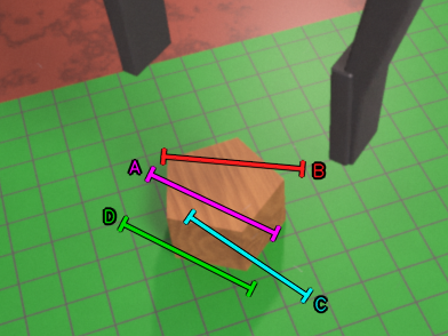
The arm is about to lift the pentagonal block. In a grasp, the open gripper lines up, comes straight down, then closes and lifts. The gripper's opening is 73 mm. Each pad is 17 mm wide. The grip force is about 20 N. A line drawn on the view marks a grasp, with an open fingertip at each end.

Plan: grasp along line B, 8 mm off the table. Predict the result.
It slips out as the fingers close.
